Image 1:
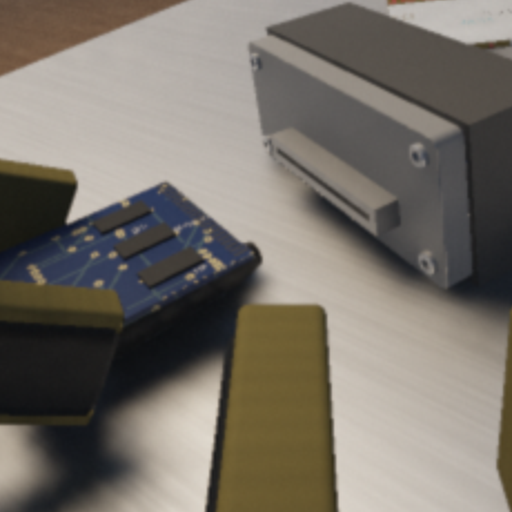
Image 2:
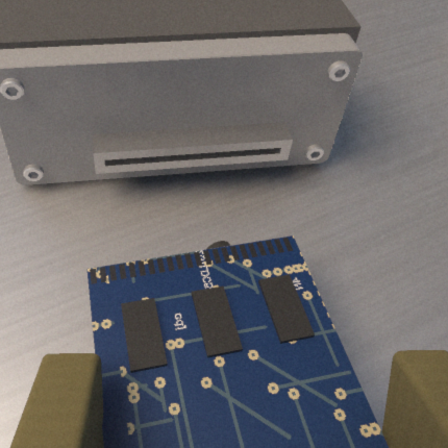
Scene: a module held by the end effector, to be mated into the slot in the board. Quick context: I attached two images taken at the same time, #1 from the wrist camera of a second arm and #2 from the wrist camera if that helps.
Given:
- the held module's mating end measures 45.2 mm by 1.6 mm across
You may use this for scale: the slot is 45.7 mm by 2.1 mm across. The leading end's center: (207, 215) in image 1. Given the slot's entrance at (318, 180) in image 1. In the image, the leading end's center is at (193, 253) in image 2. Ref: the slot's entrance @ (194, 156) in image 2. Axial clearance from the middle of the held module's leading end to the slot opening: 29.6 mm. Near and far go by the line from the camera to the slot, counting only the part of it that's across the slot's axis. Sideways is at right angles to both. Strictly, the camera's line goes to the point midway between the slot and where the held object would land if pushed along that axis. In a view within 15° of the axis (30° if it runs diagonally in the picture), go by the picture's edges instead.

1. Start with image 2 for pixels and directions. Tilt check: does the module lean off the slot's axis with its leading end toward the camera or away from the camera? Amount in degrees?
Toward, 1.0 degrees

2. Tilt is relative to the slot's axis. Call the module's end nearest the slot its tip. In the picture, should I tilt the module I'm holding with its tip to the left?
No

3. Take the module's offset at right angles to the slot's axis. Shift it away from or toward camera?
Away

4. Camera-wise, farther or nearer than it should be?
Nearer

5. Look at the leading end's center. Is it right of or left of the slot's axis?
Left

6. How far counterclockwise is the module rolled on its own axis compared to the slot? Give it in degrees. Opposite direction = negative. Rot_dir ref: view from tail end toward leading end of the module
0.4
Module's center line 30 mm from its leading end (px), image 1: (91, 270)
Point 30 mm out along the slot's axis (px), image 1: (213, 225)
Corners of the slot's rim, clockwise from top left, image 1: (276, 146), (368, 214), (369, 222), (277, 153)
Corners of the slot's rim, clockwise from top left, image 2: (104, 160), (281, 147), (280, 153), (105, 166)
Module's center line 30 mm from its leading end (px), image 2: (231, 393)
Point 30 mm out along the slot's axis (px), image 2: (215, 253)
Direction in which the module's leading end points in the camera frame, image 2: [-0.20, -0.70, 0.68]
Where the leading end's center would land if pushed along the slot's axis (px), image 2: (175, 157)
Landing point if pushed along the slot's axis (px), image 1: (308, 172)

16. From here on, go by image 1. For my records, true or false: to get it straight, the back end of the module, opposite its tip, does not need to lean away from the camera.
False

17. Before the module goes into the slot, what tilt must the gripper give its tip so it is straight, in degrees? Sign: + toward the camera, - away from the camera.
+3.6°
